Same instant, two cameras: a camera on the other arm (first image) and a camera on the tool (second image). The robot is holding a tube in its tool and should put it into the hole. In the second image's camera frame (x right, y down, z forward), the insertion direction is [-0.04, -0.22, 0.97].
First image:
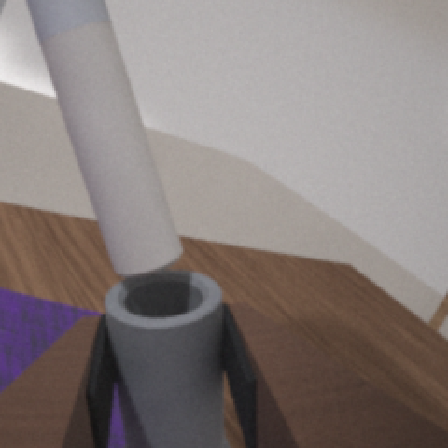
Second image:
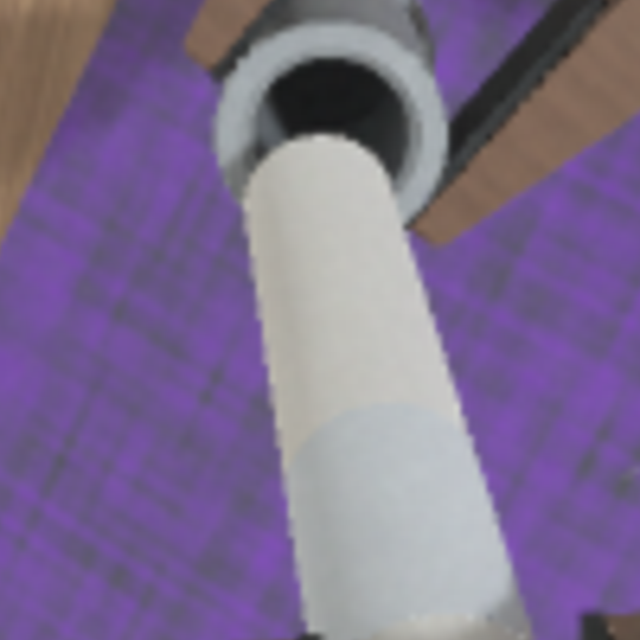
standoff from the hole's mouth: 4 mm
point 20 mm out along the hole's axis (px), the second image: (332, 188)
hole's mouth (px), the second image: (330, 137)
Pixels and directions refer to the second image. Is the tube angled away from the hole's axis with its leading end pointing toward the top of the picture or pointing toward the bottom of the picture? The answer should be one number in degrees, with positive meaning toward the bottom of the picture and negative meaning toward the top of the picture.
-13
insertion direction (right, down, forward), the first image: [0.08, 0.96, 0.28]
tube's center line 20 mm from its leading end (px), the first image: (116, 162)
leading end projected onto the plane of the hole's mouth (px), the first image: (151, 284)
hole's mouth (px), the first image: (163, 294)
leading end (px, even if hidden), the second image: (317, 198)
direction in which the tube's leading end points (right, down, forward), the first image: [0.30, 0.94, 0.17]
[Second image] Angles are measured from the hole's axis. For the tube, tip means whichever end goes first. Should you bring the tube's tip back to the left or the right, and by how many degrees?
The right, 6°
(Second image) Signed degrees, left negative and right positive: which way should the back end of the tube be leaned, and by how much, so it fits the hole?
-6°
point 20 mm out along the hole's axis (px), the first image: (154, 189)
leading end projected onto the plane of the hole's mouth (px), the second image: (317, 187)
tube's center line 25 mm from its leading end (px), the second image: (349, 340)
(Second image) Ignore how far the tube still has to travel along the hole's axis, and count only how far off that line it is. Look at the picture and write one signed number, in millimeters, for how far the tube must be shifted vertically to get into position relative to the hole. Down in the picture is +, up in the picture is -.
-5 mm
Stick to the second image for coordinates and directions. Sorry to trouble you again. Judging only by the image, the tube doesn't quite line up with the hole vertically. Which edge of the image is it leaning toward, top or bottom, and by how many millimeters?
Bottom, 5 mm
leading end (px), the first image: (149, 264)
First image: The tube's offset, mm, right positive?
-2 mm
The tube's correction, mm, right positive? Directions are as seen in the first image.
2 mm
